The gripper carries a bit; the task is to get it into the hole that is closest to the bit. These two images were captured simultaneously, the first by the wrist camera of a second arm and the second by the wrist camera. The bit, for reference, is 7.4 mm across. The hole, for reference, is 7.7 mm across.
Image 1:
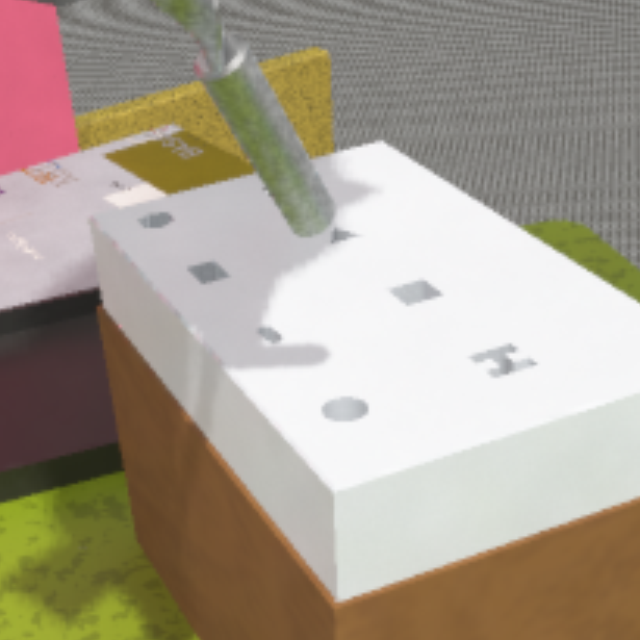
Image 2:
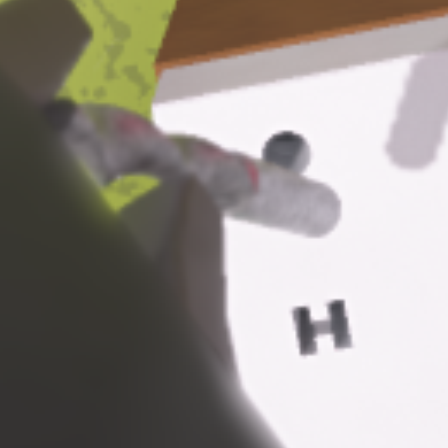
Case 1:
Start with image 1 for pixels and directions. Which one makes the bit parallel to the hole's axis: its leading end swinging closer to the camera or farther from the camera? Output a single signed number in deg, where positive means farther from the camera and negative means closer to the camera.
-26

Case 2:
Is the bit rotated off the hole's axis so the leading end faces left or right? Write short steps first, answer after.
Leading end at (314, 219)
30 mm back along its center line: (231, 75)
If it were straight, that would be at (304, 5)
The difference has a component of 74.0 px left
At about 7.63 px/mm, that's 74.0 / 7.63 = 9.7 mm
Its tail end leans asin(9.7 / 30) = 19° that way, so its leading end points right
Answer: right

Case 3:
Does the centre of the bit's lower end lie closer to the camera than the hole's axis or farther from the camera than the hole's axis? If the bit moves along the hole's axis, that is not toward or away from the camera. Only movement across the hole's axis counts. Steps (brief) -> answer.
Image 1: leading end at (314, 219), hole at (345, 409)
Image 2: leading end at (316, 210), hole at (286, 154)
Let g be the gap along the axis, d the offset away from image 1's camera, and s the offset to the right in image 1
s ≈ -3.4 mm
In image 1 it looks 28.1 mm out along the axis: 0.85 g + 0.53 d + 0.01 s = 28.1
In image 2 it looks 3.7 mm across the axis (right is positive): 0.96 d - 0.27 s = 3.7
Solving: g = 31.3 mm, d = 2.9 mm
Answer: farther
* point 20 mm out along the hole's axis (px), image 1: (340, 296)
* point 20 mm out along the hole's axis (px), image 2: (287, 199)
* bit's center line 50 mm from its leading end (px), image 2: (166, 164)
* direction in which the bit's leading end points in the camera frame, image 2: [0.32, 0.21, 0.92]
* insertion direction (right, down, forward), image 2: [0.00, -0.22, 0.97]
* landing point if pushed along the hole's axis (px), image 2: (310, 138)
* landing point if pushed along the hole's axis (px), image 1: (323, 401)

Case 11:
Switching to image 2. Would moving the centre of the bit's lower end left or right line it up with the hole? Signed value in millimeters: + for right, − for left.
-3.8

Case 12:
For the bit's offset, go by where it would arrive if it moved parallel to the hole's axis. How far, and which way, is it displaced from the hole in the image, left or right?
3.8 mm right
